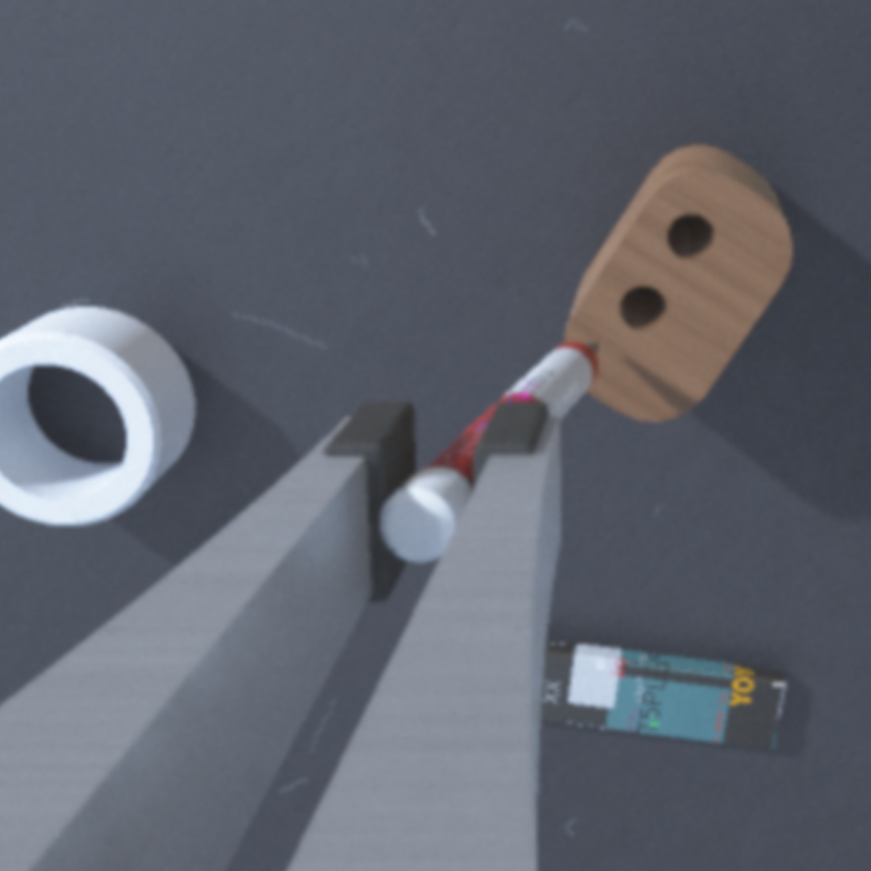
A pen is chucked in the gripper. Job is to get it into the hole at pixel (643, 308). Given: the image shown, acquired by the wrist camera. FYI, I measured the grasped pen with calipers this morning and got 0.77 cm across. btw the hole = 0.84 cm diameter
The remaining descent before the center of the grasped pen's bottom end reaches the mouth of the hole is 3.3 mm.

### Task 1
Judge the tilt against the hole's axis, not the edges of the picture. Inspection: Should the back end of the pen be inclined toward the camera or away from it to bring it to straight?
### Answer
The back end should be inclined 4° away from the camera.
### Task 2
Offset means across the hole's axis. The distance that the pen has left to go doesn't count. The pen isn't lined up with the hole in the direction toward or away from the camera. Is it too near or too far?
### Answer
Too far
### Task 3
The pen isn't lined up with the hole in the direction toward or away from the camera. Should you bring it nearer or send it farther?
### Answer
Nearer
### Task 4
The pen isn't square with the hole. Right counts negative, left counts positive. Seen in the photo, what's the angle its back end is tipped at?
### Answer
9°
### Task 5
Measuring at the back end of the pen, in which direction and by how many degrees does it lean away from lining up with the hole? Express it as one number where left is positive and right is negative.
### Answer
+9°
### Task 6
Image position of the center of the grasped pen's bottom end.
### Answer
[596, 343]
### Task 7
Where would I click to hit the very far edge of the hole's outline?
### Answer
[639, 331]
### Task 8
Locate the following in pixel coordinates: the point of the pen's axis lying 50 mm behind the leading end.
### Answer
[518, 422]
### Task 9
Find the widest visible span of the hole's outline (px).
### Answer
48 px
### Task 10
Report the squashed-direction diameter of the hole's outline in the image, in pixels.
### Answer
46 px
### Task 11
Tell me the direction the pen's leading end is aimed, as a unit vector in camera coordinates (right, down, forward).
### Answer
[0.12, -0.15, 0.98]
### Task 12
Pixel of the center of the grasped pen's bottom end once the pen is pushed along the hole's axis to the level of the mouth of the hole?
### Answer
[597, 337]
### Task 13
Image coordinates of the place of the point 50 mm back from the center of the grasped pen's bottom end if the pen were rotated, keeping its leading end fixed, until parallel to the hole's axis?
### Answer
[571, 458]
